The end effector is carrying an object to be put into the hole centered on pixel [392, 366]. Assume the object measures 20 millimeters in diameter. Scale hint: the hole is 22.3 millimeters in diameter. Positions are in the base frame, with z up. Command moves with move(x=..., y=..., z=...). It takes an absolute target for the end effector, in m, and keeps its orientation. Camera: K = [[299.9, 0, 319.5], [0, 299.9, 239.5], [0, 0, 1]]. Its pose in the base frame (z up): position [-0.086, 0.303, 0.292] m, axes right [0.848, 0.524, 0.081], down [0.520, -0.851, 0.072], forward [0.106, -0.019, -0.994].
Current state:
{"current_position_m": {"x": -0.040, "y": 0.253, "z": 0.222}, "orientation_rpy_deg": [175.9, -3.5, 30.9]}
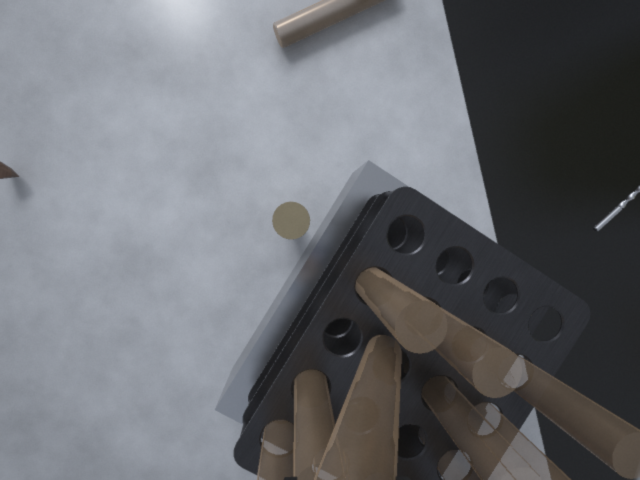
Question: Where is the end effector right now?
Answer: {"x": -0.040, "y": 0.253, "z": 0.222}
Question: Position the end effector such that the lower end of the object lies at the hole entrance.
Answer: move(x=-0.027, y=0.246, z=0.216)
